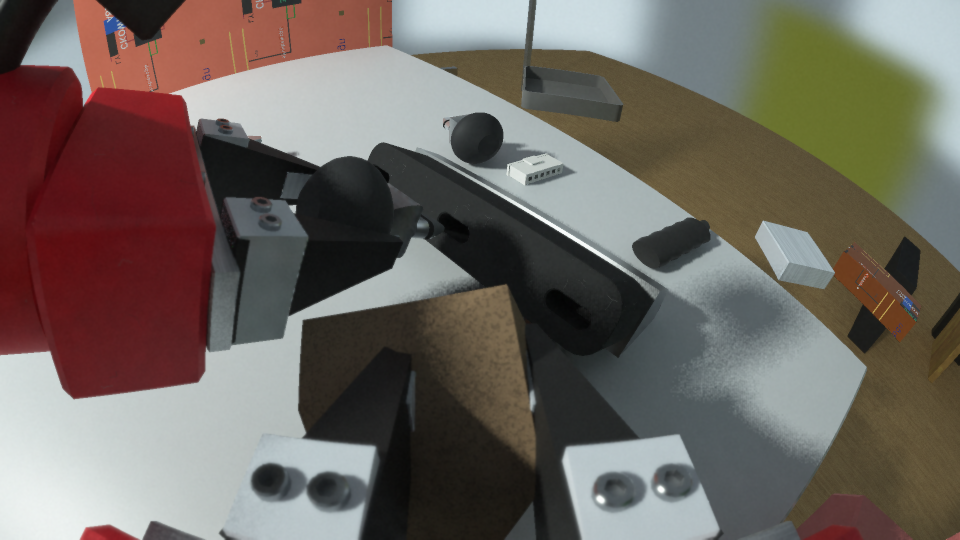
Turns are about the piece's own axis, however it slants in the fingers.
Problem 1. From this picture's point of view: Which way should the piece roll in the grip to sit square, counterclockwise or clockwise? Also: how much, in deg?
Clockwise, 5 degrees
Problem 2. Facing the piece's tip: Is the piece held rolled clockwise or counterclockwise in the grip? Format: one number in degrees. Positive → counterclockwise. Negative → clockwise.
-5
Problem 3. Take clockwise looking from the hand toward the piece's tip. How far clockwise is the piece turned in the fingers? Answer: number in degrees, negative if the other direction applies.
-5
